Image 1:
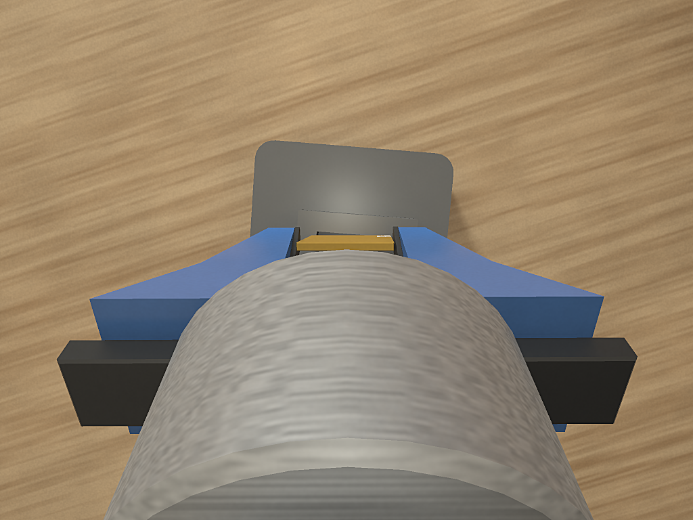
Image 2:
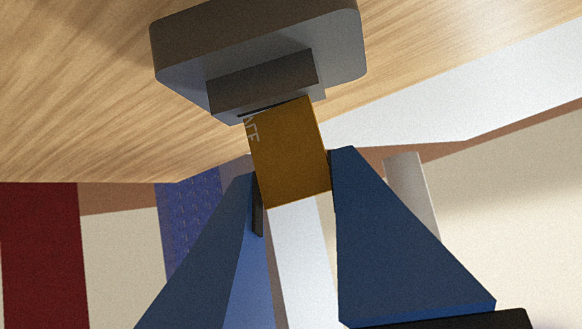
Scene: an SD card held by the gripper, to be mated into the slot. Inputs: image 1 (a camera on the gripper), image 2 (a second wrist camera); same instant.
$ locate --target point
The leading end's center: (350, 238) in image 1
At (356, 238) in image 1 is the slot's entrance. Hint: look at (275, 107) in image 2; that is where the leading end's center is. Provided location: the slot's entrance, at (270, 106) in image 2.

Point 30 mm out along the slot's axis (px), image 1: (358, 245)
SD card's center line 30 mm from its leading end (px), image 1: (345, 246)
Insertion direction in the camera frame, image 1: [0.00, -0.10, 1.00]
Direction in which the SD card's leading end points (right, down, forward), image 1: [0.05, -0.10, 0.99]
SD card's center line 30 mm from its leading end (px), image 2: (298, 193)
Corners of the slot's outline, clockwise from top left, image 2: (235, 115), (304, 95), (306, 97), (238, 117)
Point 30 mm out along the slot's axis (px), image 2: (288, 193)
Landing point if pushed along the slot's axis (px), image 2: (275, 105)
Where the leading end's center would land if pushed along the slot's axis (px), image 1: (350, 238)
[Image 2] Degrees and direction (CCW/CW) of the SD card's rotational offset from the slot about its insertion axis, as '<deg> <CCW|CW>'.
5 CCW
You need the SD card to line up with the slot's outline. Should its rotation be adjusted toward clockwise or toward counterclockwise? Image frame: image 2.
It should be adjusted toward clockwise.
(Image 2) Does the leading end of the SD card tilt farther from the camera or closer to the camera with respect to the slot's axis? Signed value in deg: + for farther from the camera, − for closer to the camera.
1
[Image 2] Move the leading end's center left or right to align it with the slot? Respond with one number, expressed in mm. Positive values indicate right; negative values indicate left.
-1.6
